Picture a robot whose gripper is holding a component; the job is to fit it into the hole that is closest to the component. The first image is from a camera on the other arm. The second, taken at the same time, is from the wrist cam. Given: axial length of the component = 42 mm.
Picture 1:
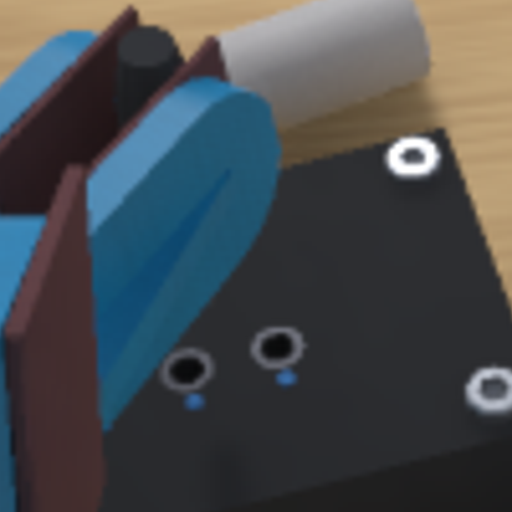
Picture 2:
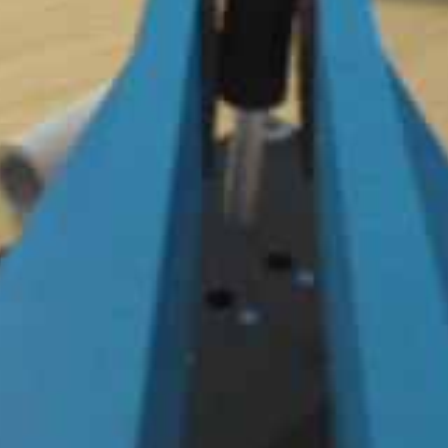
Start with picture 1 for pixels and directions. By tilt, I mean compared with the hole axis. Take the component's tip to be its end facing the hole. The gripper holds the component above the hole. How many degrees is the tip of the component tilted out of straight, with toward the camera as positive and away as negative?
-2°
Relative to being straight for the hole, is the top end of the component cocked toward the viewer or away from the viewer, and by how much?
Toward the viewer, 2°
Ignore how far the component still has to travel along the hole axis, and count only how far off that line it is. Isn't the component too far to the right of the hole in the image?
Yes
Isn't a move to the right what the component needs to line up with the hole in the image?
No
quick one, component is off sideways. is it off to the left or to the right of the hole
to the right
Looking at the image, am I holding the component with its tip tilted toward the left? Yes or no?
Yes
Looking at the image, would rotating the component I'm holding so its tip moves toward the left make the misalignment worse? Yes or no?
Yes
